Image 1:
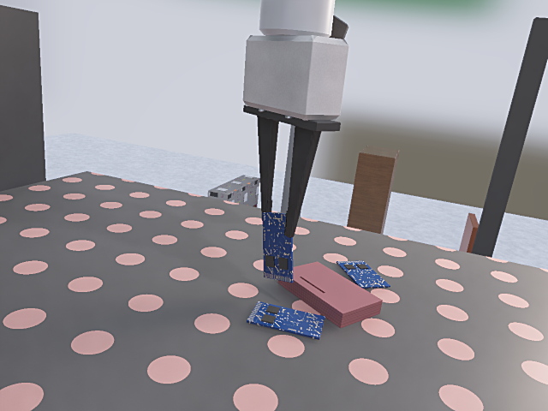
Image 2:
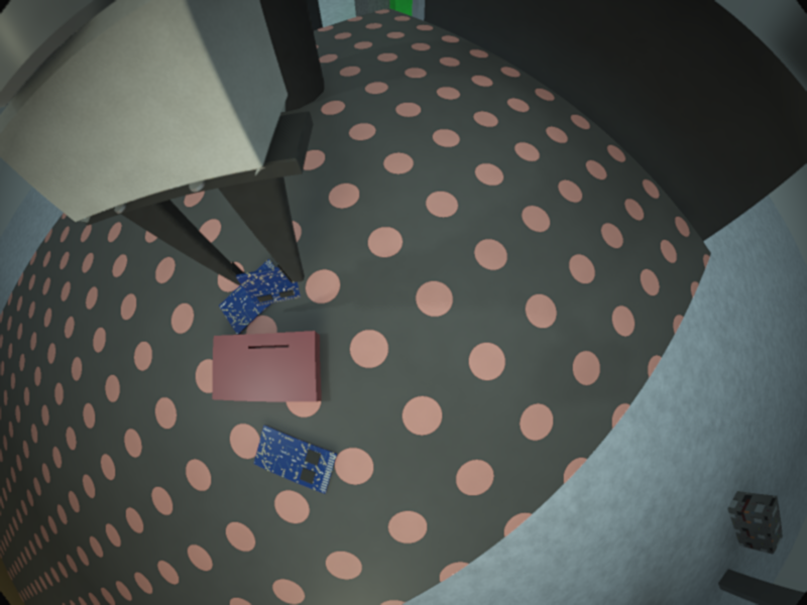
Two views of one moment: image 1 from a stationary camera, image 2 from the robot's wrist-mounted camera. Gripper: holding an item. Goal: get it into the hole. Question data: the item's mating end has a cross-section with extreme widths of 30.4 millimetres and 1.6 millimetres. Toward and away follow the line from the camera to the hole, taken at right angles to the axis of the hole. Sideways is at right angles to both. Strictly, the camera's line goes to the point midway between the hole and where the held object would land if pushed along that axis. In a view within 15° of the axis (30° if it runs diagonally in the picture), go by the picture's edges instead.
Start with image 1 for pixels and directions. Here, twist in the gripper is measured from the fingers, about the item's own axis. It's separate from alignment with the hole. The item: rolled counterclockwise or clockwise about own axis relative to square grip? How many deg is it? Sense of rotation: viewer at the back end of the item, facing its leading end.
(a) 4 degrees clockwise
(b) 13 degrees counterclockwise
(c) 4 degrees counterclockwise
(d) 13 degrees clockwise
b
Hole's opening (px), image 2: (267, 346)
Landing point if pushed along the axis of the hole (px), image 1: (277, 286)
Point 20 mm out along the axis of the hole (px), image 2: (254, 341)
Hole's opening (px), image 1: (312, 284)
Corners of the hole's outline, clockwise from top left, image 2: (248, 346), (289, 344), (289, 347), (248, 349)
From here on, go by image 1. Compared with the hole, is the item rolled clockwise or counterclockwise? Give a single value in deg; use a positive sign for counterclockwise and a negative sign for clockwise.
11
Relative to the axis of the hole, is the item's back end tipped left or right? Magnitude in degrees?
8 degrees left
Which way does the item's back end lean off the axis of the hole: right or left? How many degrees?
8 degrees left
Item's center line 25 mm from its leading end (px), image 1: (277, 249)
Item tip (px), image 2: (278, 300)
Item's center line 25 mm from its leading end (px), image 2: (273, 288)
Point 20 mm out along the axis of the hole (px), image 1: (315, 262)
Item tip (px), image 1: (278, 279)
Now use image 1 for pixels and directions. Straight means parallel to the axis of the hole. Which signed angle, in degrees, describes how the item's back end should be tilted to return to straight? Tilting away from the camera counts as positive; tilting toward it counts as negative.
-12°
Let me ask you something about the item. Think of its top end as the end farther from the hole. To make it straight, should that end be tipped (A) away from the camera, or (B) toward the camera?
B
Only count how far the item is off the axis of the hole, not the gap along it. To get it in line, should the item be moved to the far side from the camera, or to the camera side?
To the far side from the camera, 13.2 mm.
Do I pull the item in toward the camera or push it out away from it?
Push it out away from the camera, 13.2 mm.
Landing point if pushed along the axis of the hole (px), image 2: (281, 303)
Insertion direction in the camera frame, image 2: [0.00, 0.29, 0.96]
